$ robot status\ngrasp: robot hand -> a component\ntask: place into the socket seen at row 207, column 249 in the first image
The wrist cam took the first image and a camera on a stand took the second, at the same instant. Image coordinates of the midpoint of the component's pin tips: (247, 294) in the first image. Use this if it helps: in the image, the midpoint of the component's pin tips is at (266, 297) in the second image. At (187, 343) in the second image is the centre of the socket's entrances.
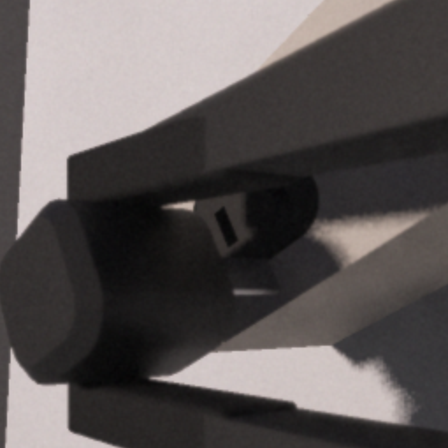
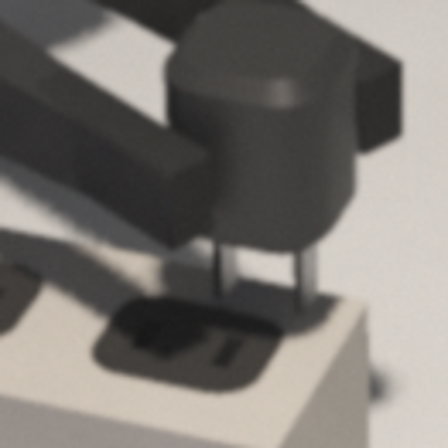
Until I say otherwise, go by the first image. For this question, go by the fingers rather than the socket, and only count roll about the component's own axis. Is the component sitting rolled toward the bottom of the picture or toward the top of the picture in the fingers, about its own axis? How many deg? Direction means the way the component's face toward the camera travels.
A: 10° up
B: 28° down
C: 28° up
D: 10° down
C

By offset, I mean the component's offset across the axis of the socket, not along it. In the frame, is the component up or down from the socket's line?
It's down from the line in the frame.

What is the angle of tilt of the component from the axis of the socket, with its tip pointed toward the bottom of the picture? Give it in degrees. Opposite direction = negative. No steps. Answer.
0
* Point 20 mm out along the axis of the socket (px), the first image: (163, 200)
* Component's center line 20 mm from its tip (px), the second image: (263, 185)
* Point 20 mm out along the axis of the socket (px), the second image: (183, 231)
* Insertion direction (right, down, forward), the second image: [0.00, 0.77, 0.64]
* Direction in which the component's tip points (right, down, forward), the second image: [0.00, 0.77, 0.64]
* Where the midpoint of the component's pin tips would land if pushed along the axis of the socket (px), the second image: (266, 301)
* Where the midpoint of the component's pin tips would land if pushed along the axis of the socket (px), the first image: (250, 294)
